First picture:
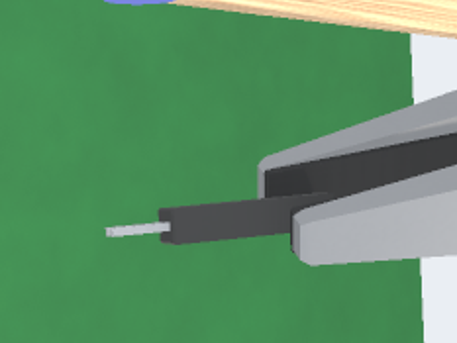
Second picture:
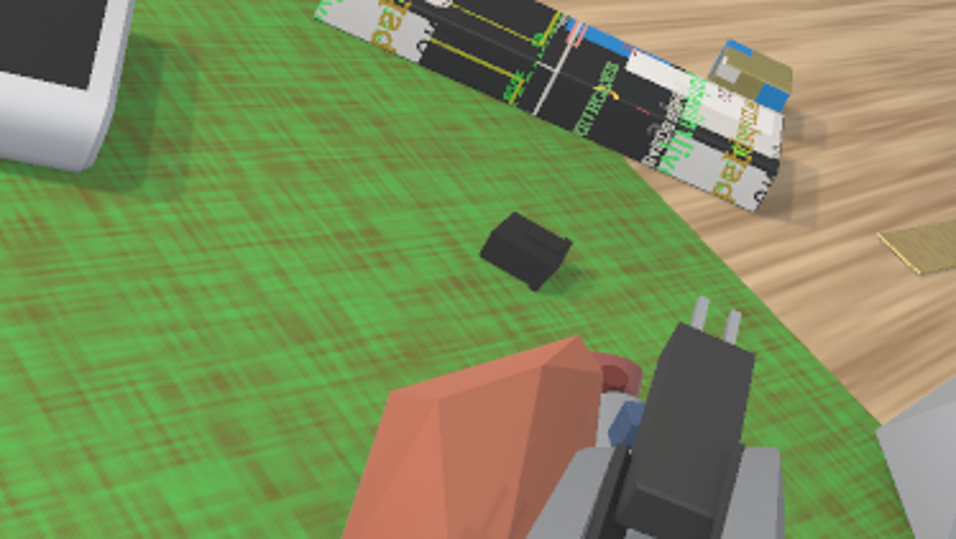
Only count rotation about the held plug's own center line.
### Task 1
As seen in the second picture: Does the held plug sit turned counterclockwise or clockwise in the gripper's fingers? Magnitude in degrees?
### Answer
Clockwise, 30.0 degrees
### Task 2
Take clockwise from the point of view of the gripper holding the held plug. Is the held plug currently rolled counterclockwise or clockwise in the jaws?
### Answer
Clockwise
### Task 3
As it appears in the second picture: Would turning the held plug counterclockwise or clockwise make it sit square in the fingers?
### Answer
Counterclockwise
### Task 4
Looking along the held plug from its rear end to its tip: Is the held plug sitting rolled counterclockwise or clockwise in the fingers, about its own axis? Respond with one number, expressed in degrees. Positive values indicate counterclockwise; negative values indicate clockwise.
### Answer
-30.0
